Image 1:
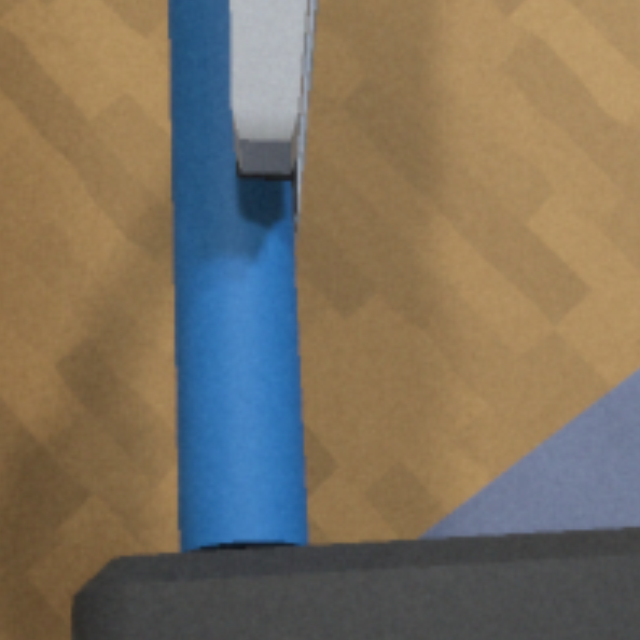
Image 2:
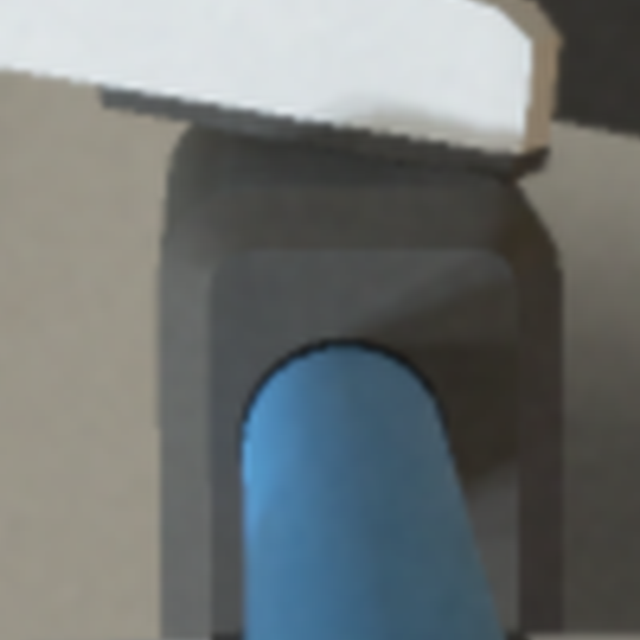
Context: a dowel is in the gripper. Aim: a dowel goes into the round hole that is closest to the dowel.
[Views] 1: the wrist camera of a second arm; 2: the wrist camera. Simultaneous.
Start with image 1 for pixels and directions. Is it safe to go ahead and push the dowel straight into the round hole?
Yes. It's lined up and straight, so guide it straight in.
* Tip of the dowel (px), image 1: (244, 554)
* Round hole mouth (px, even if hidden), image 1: (244, 567)
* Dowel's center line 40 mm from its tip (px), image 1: (227, 51)
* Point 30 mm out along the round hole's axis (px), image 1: (232, 178)
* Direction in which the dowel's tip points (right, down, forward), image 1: [0.08, 0.94, -0.34]
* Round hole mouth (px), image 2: (344, 442)
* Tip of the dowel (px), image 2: (344, 447)
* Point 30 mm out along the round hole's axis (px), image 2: (379, 637)
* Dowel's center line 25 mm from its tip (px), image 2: (367, 603)
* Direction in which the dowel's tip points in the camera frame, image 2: [0.00, -0.05, 1.00]
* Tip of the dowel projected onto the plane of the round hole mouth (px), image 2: (343, 443)
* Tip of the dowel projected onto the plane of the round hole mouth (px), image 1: (244, 567)
